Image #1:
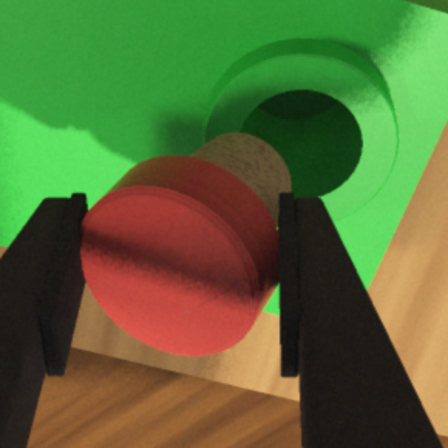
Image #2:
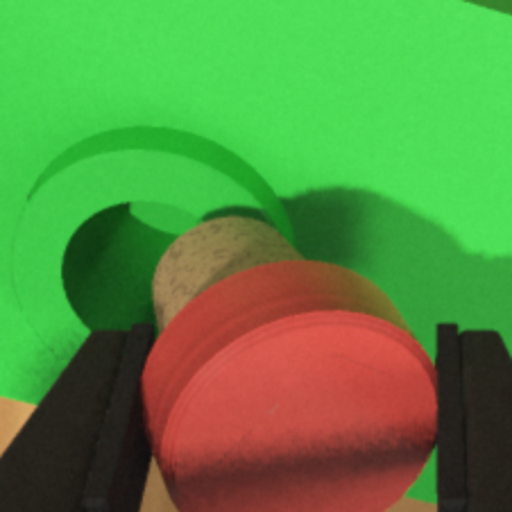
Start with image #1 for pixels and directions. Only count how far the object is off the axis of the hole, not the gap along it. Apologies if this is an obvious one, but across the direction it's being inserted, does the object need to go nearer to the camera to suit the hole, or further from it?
nearer
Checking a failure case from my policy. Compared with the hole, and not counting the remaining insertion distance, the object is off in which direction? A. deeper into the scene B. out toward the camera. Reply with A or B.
A
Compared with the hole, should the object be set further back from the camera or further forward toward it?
Further forward
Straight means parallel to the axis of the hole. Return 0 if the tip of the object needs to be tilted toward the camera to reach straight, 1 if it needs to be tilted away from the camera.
0
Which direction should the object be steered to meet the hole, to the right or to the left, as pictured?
It should be steered to the right.
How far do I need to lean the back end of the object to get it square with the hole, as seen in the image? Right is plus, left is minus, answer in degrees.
21°
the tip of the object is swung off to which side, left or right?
right
